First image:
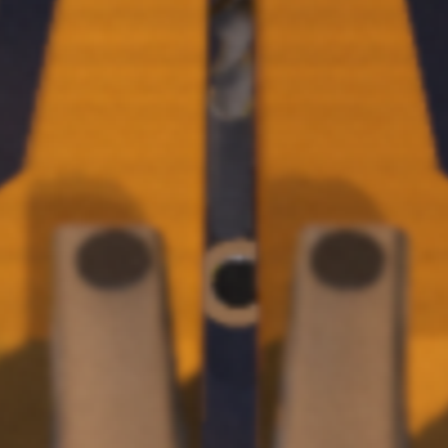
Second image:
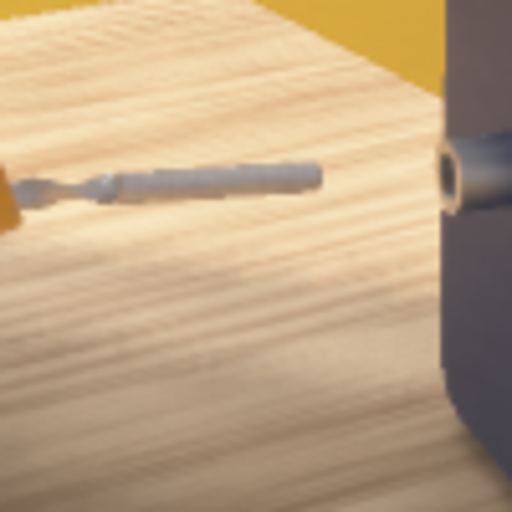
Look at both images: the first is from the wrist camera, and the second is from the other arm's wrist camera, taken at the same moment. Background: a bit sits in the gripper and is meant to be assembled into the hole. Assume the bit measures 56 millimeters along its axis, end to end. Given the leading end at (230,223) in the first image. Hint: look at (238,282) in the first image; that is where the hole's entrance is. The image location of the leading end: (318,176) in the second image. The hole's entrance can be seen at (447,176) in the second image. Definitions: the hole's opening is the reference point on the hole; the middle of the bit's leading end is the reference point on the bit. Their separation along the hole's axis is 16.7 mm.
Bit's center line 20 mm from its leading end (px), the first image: (230,125)
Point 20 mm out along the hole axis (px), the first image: (228,188)
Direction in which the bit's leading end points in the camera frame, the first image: [0.00, 0.58, 0.82]
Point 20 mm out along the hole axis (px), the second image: (292,195)
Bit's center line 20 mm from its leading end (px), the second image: (156,186)
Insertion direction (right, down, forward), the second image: [0.96, -0.09, 0.28]
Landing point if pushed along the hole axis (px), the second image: (447,160)
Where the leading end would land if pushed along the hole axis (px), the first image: (238,300)

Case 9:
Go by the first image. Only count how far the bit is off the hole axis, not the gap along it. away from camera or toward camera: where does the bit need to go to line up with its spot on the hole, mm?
away from camera, 2 mm

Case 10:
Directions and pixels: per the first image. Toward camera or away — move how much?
2 mm away from the camera.

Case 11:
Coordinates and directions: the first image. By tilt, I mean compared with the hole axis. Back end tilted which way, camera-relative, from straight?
Toward the camera.

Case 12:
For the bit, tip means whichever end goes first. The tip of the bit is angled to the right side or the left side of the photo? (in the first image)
It is angled to the left side.

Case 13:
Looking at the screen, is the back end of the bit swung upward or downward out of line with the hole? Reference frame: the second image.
upward

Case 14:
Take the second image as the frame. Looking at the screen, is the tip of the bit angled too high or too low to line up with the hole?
Too low
